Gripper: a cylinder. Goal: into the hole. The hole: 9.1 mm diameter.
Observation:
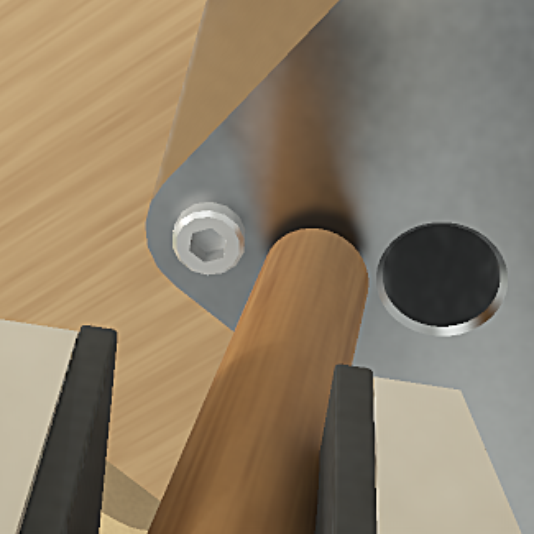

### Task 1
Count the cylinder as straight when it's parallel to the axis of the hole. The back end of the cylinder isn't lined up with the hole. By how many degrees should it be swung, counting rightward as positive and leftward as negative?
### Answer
+6°
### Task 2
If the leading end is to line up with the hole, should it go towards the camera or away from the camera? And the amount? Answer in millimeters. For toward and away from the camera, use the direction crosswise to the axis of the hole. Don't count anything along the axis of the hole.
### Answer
away, 1.8 mm
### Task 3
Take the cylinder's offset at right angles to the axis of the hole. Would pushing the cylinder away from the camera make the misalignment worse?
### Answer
No
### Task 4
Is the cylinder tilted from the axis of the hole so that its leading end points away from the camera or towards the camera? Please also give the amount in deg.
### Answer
away, 9°
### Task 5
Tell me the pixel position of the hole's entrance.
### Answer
x=441, y=280
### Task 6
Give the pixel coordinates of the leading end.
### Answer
x=315, y=279
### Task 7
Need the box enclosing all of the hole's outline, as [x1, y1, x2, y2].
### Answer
[382, 228, 500, 330]
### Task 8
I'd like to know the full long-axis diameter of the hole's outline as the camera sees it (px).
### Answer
118 px
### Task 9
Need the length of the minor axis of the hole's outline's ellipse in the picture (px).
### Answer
101 px
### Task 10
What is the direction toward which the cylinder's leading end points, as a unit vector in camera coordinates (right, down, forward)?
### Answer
[0.22, -0.15, 0.97]
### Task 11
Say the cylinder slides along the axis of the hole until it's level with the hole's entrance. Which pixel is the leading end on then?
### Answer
x=315, y=263
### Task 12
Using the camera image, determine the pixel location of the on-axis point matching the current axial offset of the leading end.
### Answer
x=444, y=296
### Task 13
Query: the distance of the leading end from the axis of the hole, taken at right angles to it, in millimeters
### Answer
9.8 mm
